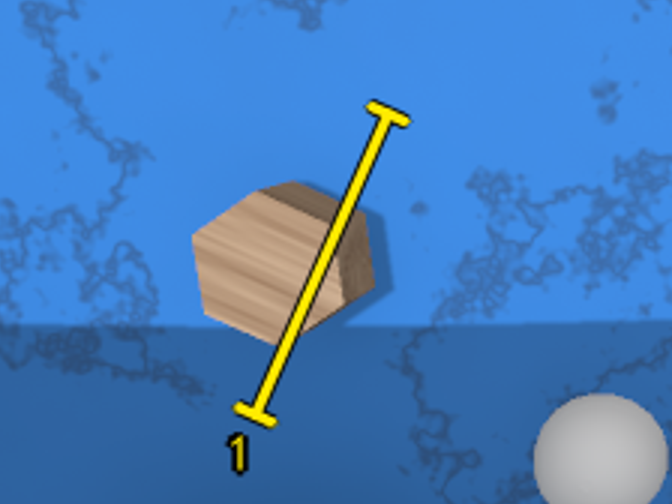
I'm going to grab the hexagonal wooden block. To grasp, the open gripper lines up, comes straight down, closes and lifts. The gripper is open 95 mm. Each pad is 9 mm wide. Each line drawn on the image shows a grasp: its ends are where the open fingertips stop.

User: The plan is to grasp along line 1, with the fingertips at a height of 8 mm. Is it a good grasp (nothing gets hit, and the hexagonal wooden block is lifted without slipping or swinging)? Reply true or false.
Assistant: true
